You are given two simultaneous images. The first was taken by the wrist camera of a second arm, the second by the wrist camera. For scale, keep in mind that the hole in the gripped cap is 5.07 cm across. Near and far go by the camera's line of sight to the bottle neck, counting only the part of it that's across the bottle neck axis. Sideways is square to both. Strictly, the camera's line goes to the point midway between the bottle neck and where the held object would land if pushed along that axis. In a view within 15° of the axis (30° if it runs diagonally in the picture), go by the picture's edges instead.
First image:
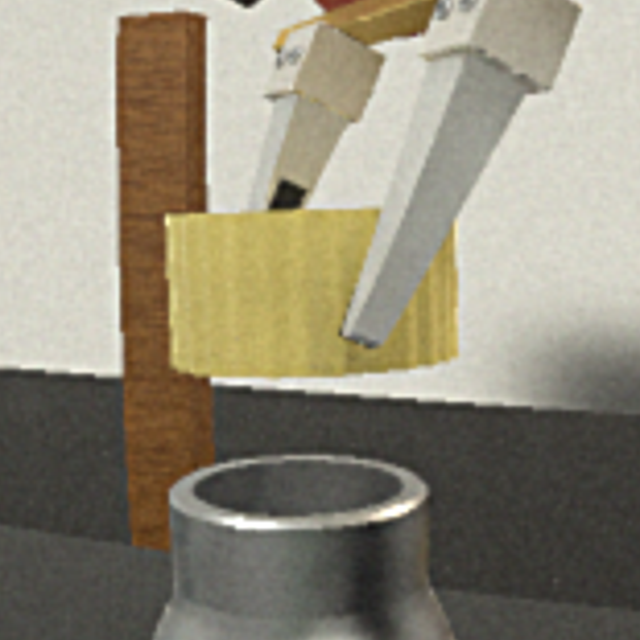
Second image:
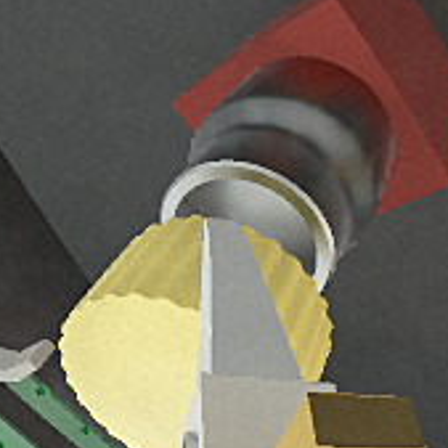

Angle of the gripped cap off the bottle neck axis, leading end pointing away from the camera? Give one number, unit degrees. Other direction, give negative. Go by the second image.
3
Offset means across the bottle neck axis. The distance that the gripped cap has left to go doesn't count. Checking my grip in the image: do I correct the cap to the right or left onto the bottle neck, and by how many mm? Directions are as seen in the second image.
Left, 3.9 mm
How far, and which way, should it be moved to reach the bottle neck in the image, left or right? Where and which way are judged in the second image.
3.9 mm left
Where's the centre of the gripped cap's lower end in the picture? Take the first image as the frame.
(315,358)
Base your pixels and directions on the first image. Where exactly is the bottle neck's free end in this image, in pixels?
(297,485)
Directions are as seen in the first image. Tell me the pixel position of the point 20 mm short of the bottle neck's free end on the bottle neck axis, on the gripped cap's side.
(295,384)
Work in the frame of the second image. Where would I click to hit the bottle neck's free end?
(242,245)
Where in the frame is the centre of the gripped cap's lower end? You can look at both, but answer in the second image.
(220,315)
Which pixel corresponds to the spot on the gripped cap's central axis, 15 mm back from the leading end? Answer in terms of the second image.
(195,356)
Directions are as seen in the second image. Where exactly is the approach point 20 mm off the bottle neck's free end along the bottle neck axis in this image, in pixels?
(214,292)
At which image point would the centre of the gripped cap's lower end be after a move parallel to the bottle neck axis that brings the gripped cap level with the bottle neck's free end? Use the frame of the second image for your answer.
(254,254)
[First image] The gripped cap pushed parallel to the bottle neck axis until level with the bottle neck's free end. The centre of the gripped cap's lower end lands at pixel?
(318,484)
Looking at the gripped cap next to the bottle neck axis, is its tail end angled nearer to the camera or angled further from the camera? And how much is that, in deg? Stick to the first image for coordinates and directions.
Further, 3 degrees
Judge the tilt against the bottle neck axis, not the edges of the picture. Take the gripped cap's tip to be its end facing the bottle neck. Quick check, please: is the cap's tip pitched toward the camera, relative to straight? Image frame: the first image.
Yes
